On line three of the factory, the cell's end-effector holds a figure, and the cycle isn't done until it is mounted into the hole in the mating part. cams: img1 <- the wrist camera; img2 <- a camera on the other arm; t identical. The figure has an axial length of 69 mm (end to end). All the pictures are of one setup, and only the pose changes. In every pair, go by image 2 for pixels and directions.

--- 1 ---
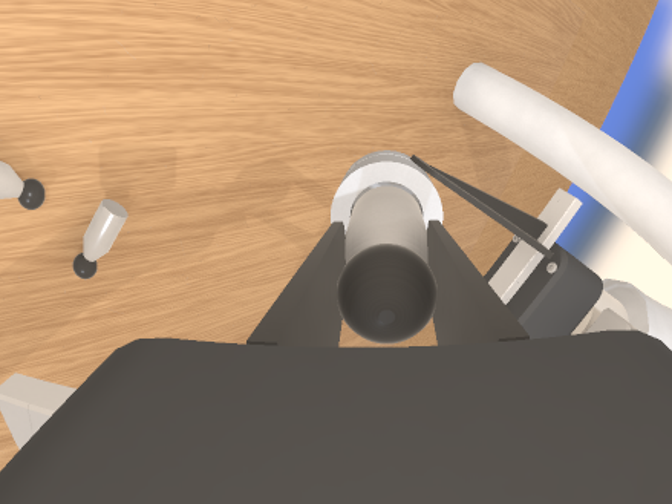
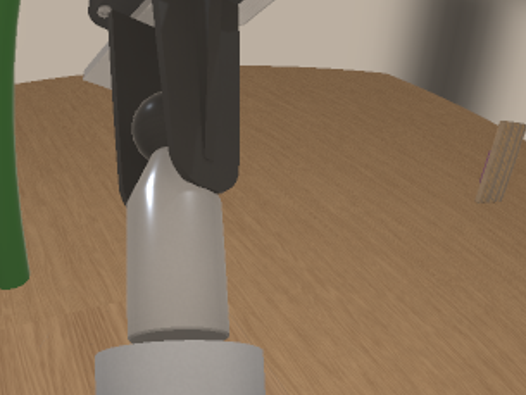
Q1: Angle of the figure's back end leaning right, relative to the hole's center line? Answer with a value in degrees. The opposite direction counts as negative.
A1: 0
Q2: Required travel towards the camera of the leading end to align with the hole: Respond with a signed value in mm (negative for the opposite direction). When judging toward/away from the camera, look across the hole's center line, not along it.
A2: 0.1
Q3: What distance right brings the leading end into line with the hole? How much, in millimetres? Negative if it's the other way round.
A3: 0.0

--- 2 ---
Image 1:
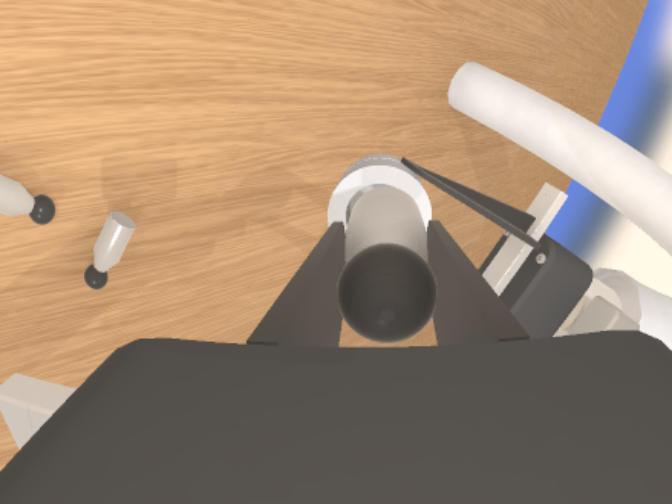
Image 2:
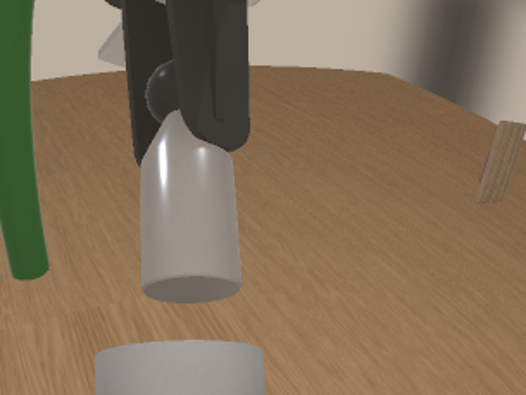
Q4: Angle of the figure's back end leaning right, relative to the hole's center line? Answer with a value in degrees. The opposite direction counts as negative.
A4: 0
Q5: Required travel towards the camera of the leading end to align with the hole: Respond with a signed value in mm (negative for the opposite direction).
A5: -0.4
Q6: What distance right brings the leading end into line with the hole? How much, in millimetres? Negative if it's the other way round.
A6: -3.5

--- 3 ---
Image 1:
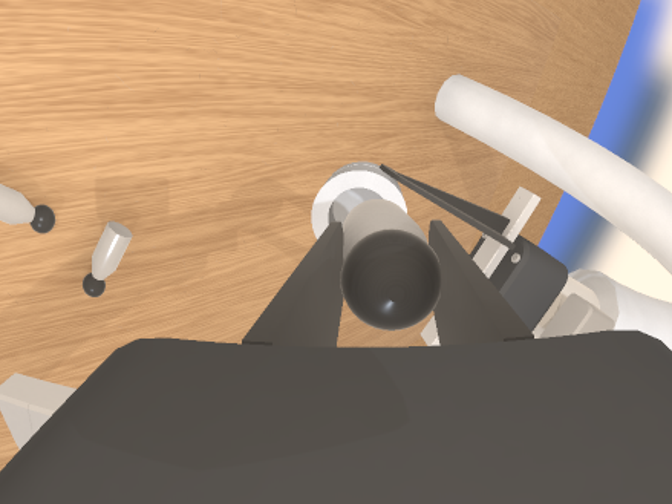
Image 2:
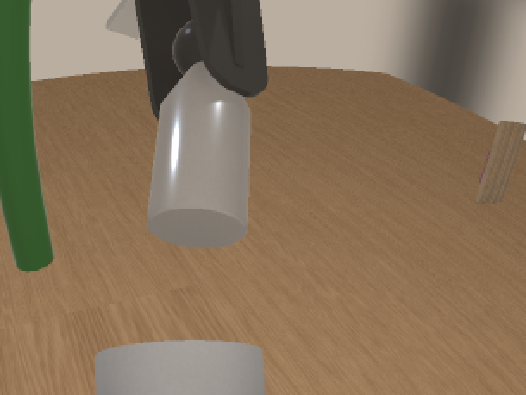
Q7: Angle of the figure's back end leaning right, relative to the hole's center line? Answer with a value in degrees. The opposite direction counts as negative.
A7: 6
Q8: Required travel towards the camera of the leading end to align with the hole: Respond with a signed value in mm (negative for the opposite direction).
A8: -5.3
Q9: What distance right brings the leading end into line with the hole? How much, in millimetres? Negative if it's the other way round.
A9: -5.2

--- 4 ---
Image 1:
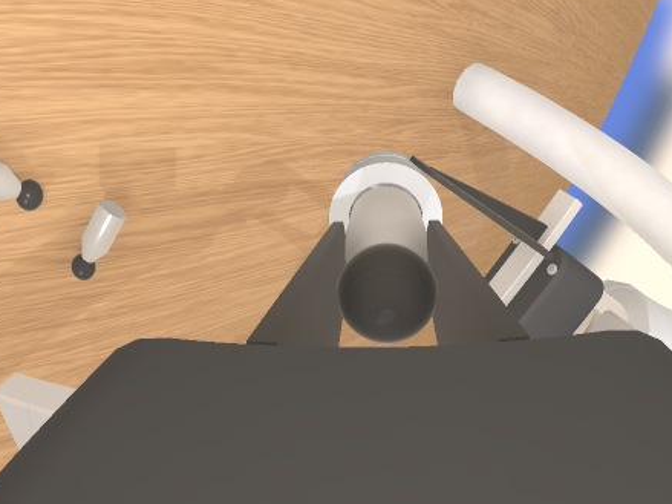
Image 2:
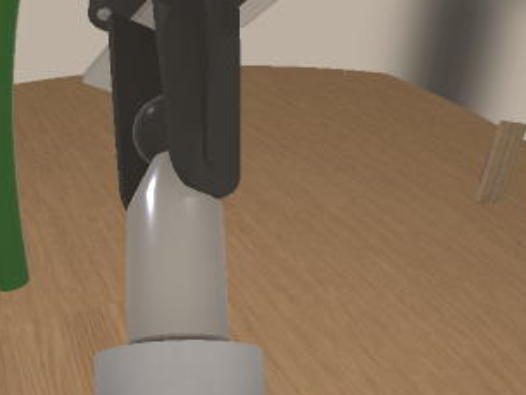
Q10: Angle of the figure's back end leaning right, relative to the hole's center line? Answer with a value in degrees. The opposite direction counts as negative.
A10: 0
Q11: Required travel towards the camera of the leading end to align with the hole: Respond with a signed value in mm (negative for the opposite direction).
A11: 0.0
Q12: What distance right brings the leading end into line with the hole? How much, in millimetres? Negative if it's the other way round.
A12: 0.0
